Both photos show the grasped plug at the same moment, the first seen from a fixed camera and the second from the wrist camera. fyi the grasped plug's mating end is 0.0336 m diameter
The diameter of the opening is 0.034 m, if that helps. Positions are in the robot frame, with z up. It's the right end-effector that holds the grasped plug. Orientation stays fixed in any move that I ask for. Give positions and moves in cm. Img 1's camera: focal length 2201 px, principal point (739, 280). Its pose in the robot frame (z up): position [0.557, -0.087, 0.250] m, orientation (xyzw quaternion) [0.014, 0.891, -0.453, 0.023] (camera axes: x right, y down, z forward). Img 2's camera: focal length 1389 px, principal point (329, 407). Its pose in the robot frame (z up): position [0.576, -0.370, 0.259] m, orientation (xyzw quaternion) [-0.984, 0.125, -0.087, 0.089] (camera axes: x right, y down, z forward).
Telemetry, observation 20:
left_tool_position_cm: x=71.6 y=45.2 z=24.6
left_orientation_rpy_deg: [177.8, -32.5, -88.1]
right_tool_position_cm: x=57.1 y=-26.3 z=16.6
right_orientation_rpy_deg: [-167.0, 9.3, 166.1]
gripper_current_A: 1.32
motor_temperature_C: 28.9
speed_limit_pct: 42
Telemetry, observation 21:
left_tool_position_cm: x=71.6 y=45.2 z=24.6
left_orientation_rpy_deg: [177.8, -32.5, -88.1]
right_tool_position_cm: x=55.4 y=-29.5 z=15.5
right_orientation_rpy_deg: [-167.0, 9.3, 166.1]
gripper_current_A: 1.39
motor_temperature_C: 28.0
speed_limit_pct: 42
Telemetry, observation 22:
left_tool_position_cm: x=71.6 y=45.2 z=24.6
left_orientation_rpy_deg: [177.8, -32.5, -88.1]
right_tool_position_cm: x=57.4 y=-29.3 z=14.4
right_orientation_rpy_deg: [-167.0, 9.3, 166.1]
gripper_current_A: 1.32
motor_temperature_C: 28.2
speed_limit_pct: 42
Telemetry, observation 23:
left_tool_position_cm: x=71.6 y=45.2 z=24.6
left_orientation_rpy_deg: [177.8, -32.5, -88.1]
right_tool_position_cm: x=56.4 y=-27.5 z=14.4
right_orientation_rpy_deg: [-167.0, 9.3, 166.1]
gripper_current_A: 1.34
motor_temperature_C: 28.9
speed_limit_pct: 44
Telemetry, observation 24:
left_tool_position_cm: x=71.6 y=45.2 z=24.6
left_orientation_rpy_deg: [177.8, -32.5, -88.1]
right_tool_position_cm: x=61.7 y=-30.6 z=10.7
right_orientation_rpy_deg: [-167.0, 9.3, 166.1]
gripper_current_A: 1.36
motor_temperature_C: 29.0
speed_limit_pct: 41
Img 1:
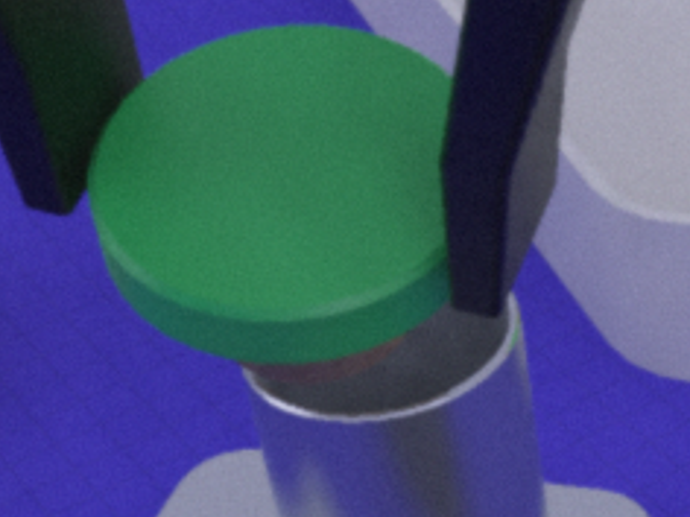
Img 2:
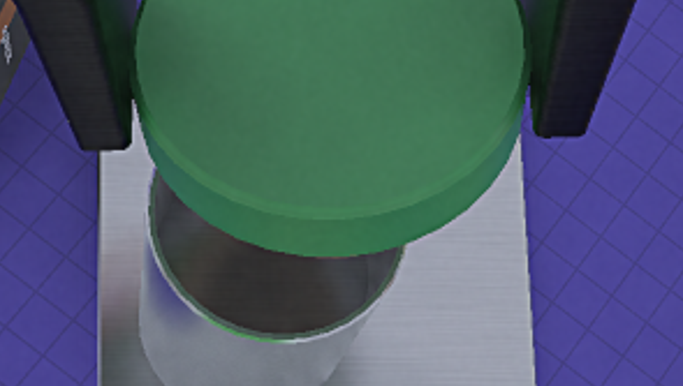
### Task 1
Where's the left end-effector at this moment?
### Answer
x=71.6 y=45.2 z=24.6

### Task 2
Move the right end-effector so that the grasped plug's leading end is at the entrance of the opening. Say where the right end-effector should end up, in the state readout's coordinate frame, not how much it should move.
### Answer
x=61.0 y=-30.8 z=10.0

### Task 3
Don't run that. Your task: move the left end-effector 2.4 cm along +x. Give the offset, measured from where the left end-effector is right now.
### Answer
x=2.4 y=0.0 z=0.0
